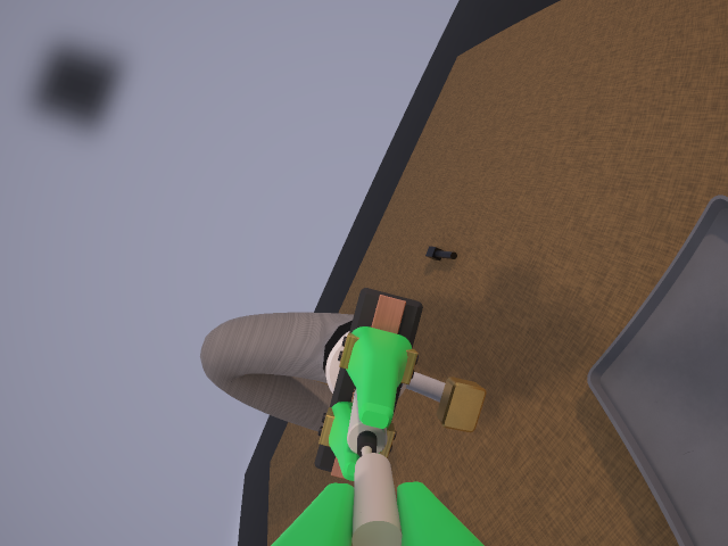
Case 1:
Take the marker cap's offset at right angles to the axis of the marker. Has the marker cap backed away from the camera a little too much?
Yes
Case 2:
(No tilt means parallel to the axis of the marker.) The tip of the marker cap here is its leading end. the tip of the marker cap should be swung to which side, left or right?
right
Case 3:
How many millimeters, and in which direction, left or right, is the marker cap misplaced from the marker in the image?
2 mm, right
